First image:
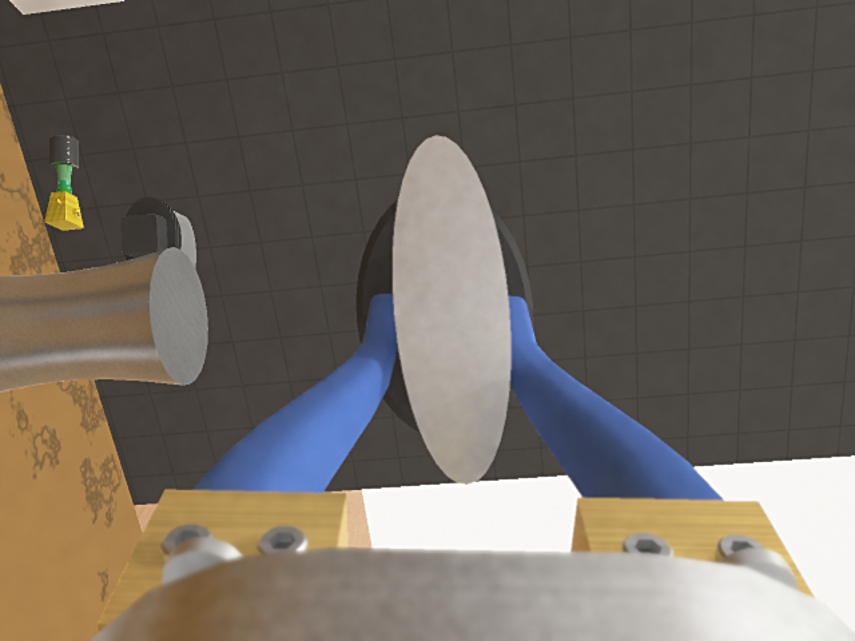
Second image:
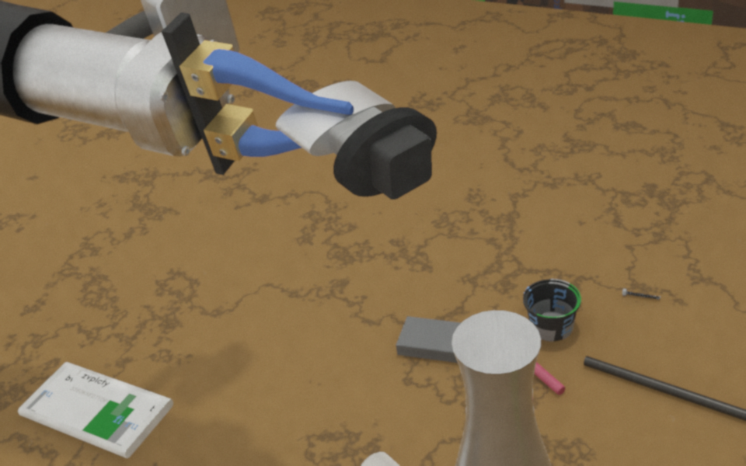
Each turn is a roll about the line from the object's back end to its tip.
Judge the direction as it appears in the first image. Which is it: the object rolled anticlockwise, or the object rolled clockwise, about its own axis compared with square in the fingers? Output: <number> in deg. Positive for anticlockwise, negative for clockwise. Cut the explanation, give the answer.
+6
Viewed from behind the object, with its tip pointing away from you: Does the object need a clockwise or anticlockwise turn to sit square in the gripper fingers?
Clockwise
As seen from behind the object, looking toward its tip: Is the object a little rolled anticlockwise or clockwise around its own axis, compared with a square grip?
Anticlockwise
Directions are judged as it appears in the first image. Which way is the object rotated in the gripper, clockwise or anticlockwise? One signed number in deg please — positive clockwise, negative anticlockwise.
-6
